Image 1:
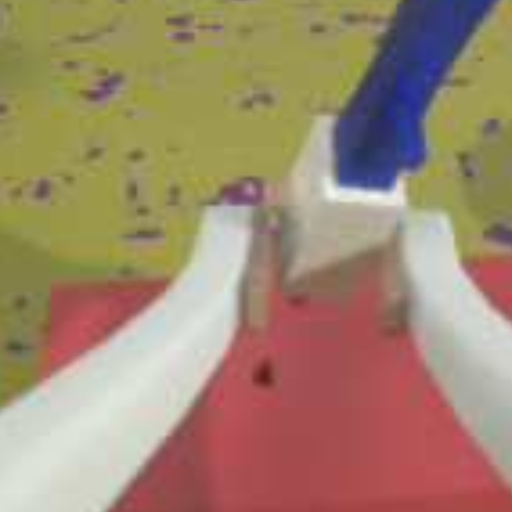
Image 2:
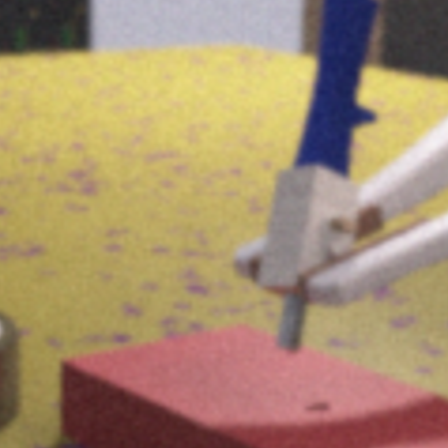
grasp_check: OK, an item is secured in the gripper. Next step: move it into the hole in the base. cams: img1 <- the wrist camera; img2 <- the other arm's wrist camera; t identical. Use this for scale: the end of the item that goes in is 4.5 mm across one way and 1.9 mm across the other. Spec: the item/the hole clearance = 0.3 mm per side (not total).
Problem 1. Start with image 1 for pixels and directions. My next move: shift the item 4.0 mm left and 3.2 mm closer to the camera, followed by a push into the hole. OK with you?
Not yet. Tilt the item's back end 15 degrees left and 23 degrees farther from the camera, pivoting on its lower end. Then make that move, and slide it straight in.
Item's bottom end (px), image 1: (293, 293)
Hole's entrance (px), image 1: (262, 373)
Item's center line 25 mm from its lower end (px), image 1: (353, 176)
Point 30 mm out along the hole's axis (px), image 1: (253, 154)
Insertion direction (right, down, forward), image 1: [0.02, 0.93, 0.37]
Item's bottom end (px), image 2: (289, 350)
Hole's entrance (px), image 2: (318, 407)
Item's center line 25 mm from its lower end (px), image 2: (316, 196)
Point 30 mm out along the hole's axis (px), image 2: (328, 218)
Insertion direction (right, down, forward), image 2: [-0.05, 0.96, 0.27]
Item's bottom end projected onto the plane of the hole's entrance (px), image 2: (286, 404)
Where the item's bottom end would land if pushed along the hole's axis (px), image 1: (295, 353)
